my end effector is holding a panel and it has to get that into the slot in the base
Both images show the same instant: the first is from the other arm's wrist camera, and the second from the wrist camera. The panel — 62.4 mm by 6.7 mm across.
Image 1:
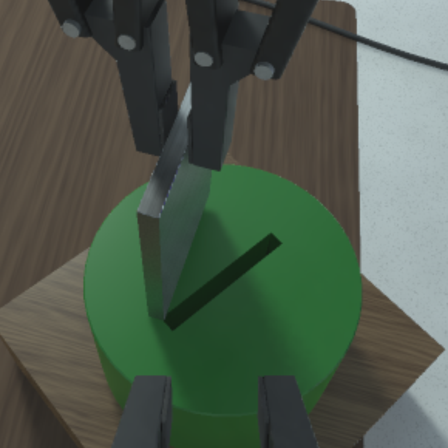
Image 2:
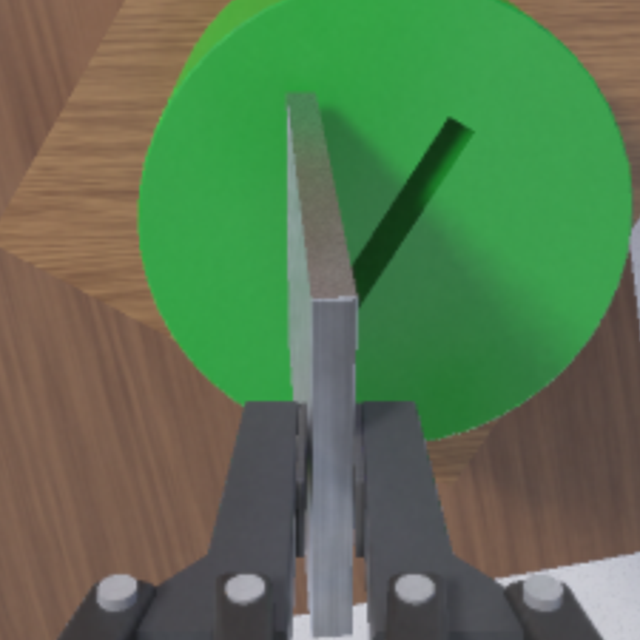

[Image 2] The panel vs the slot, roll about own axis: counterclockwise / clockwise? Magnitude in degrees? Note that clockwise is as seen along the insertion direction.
counterclockwise, 31°
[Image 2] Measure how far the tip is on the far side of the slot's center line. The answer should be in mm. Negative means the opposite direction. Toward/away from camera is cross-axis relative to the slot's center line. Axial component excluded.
-8.1
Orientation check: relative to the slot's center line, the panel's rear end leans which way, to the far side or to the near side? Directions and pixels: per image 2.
far side
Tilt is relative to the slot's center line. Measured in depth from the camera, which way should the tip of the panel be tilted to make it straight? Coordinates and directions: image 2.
Away from the camera
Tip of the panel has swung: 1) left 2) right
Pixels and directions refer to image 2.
1
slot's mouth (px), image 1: (224, 279)
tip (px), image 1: (180, 251)
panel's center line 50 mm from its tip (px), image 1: (181, 196)
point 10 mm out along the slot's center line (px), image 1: (225, 268)
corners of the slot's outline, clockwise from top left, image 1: (161, 318), (271, 232), (282, 243), (172, 331)
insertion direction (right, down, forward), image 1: [-0.04, 0.56, 0.83]
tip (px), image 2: (301, 218)
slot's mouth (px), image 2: (390, 233)
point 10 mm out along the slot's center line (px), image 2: (394, 248)
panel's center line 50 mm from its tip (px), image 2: (315, 329)
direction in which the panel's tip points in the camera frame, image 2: [-0.08, -0.32, 0.94]
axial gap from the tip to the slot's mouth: 3.1 mm
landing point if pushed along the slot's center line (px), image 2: (301, 213)
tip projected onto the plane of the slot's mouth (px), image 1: (180, 255)
